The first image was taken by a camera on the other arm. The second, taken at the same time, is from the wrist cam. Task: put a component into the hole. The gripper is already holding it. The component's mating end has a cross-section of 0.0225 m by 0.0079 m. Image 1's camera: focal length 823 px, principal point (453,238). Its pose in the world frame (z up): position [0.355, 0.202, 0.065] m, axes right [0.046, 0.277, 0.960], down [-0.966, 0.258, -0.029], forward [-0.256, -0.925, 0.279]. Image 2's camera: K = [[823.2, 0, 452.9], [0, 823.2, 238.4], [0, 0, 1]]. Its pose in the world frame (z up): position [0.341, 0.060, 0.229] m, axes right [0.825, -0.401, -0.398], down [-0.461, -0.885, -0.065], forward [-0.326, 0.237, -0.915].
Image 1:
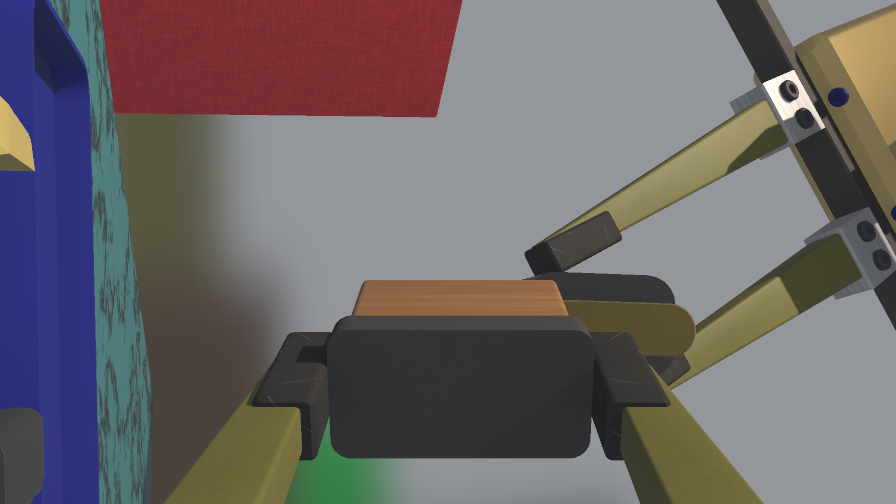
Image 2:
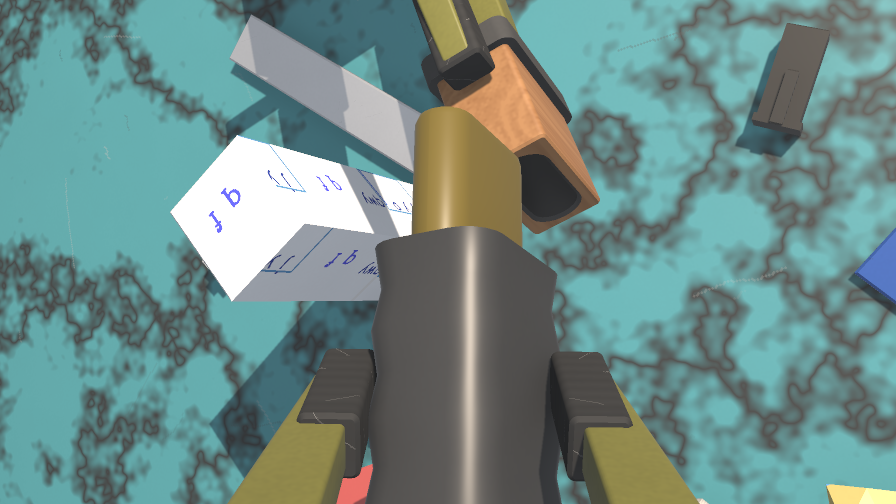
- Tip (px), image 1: (623,328)
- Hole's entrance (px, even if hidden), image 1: (459,323)
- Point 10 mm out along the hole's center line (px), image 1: (458,300)
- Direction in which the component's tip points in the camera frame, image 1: [0.01, -0.07, -1.00]
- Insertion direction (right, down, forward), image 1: [0.00, 0.26, -0.97]
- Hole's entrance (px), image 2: (540,190)
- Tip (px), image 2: (470,141)
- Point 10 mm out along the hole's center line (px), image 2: (560,240)
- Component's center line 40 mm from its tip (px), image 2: (469,431)
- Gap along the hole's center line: 2.1 mm
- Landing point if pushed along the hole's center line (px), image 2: (466,130)
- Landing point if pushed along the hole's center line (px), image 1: (625,333)
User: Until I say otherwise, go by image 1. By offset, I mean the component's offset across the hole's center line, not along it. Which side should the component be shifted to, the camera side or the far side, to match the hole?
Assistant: The camera side, 8.6 mm.
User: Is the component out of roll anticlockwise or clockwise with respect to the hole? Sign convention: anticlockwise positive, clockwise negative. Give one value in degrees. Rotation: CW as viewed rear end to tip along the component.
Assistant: 2
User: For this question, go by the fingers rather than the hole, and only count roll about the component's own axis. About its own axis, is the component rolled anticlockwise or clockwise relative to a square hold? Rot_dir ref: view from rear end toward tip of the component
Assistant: Anticlockwise
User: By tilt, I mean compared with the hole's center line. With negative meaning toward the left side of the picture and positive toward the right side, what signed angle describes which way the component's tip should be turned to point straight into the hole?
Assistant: -6°
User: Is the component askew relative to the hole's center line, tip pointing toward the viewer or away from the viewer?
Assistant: Toward
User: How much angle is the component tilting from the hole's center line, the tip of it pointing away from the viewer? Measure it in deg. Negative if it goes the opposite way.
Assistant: -18
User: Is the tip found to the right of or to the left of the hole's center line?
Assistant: Right
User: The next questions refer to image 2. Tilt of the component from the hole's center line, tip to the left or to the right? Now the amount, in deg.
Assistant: Right, 18°
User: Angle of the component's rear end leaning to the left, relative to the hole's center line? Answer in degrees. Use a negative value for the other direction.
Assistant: 18
